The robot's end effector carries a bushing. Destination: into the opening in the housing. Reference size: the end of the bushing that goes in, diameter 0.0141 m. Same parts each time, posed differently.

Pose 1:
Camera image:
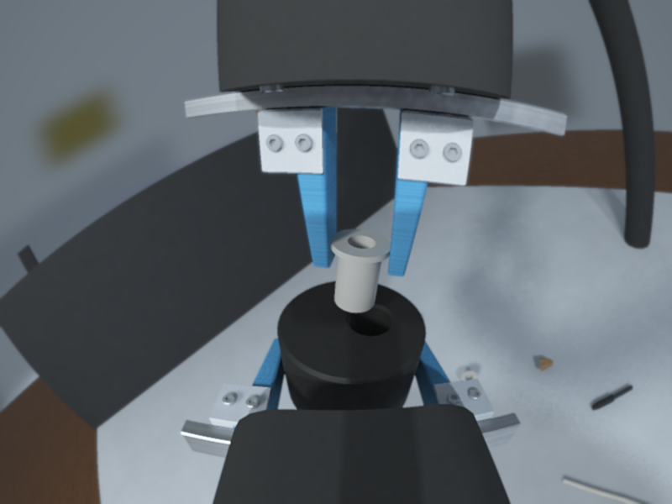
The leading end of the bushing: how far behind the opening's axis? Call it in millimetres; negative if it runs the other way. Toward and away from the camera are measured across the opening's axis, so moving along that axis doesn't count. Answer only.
1.2
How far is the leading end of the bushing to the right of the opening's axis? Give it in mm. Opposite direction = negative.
-6.2

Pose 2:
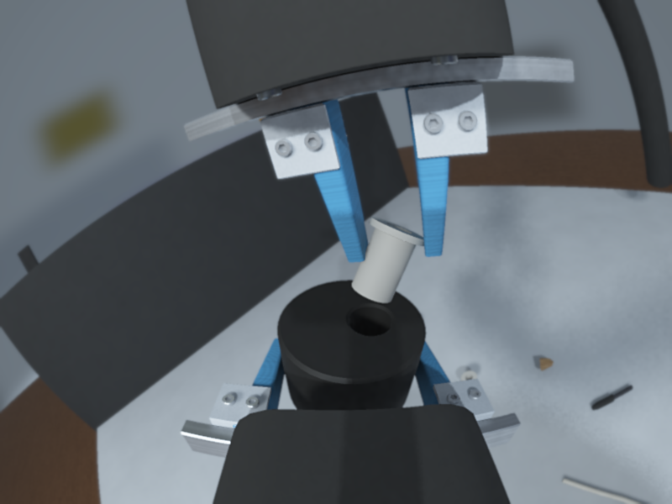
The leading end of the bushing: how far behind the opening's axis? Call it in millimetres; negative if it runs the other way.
-2.1
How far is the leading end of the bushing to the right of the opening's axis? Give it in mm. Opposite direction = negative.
-0.5
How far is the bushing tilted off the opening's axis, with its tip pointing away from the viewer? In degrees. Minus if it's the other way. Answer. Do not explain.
-17
